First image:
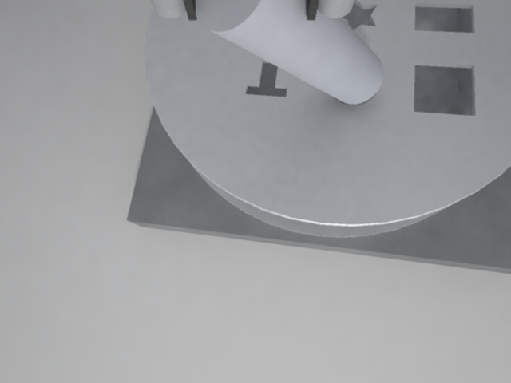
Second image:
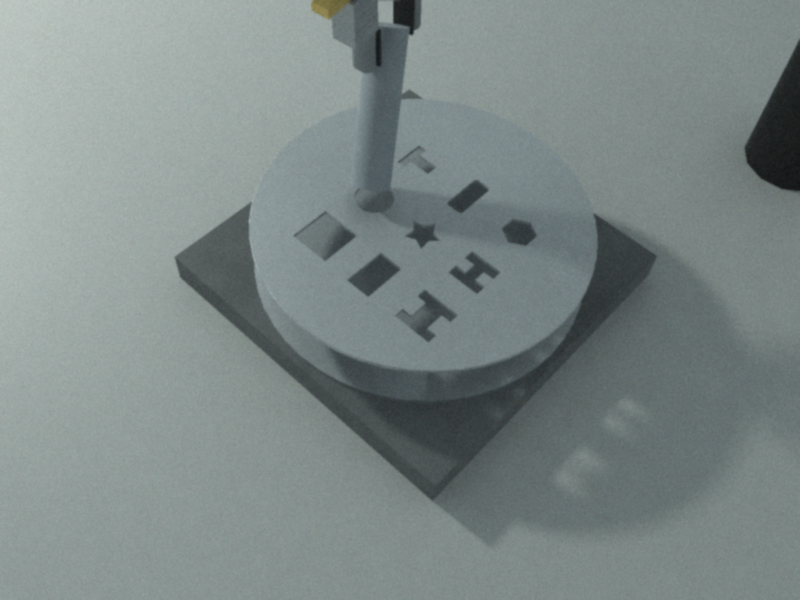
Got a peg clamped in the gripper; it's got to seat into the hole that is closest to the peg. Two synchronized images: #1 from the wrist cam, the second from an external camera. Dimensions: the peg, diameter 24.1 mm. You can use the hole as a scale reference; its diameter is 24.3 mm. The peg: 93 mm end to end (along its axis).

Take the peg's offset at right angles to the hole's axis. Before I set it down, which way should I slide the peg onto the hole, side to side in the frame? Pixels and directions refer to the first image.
Left
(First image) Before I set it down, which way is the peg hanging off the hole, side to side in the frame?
Right
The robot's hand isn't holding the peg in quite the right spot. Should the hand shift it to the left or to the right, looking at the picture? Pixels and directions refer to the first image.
It should shift it to the left.
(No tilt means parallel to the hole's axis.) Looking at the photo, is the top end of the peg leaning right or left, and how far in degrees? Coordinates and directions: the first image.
Left, 22°
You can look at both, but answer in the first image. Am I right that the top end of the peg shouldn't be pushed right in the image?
No
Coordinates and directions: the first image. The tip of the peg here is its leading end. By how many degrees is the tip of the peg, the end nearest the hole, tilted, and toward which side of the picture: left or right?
22° to the right
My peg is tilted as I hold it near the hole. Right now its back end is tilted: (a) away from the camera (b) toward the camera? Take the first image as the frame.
b
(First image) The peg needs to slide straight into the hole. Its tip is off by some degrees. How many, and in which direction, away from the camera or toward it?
24 degrees, away from the camera.
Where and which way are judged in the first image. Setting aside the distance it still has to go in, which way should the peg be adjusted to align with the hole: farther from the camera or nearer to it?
Farther
